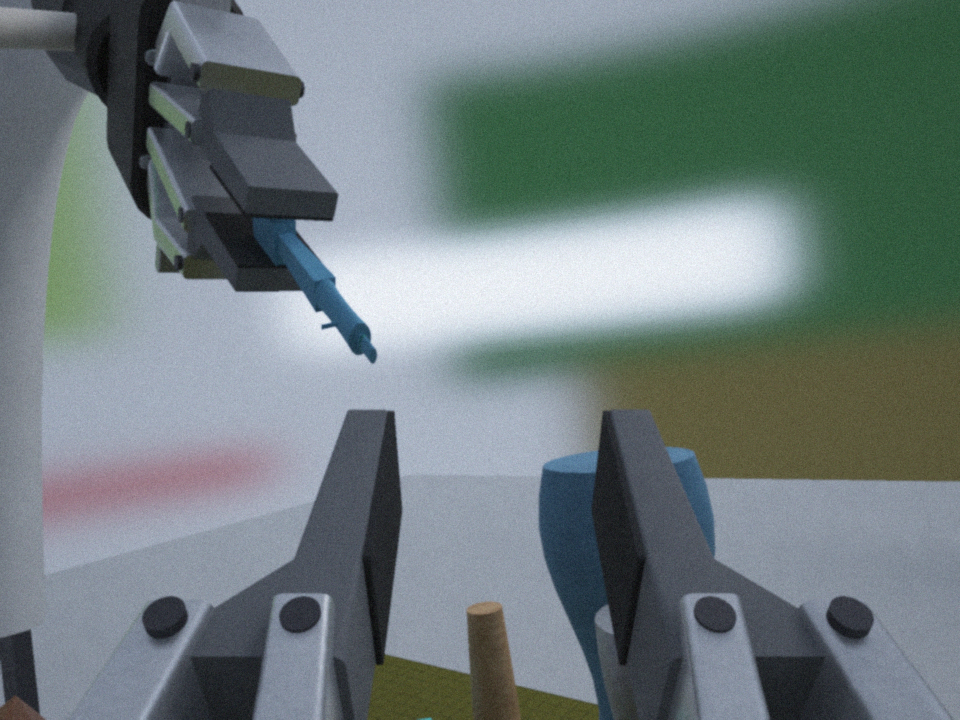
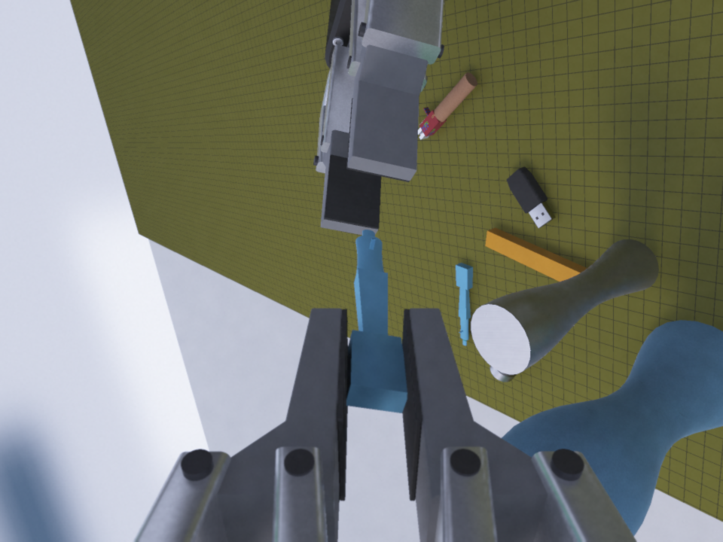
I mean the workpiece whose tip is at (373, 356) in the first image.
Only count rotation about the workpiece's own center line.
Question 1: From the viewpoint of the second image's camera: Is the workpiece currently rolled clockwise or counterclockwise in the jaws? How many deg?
11.9° clockwise
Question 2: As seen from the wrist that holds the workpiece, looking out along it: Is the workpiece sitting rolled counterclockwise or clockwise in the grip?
Clockwise
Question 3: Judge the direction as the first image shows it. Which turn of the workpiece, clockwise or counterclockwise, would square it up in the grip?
Clockwise
